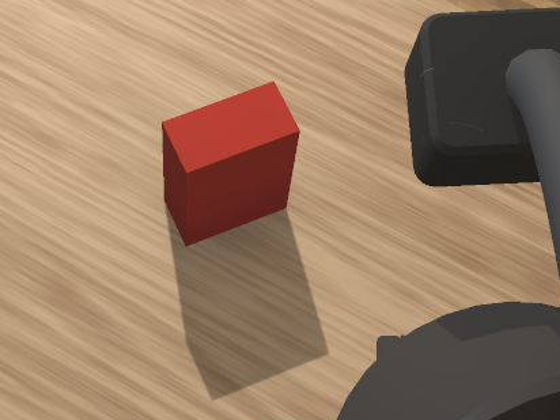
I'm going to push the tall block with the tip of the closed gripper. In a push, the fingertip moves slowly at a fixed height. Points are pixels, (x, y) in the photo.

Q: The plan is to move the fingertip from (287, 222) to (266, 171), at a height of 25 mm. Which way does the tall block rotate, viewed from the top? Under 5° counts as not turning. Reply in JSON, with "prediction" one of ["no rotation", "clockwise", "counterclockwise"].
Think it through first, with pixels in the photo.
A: In the photo, it goes mostly up.
The center of mass is at (227, 167). Projected to the push's height, it's at (226, 182).
The push's line passes right of the center of mass.
Pushing up, right of the center of mass, turns it counterclockwise.
Answer: {"prediction": "counterclockwise"}
